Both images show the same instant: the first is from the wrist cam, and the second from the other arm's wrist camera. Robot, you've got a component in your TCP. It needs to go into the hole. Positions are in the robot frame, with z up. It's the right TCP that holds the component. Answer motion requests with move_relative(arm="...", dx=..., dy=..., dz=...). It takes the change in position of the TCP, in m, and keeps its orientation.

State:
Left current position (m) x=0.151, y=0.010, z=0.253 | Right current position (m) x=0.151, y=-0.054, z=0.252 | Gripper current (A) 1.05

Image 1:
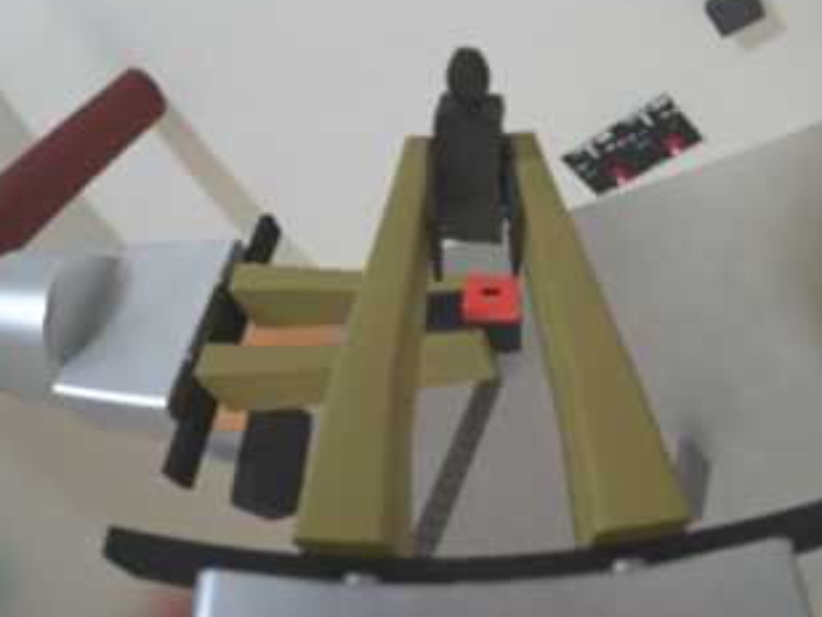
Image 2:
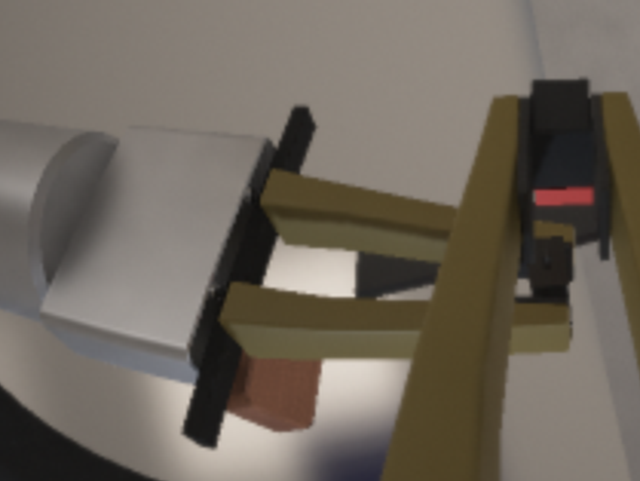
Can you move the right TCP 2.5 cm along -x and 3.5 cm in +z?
move_relative(arm="right", dx=-0.025, dy=0.000, dz=0.035)
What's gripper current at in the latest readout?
1.05 A
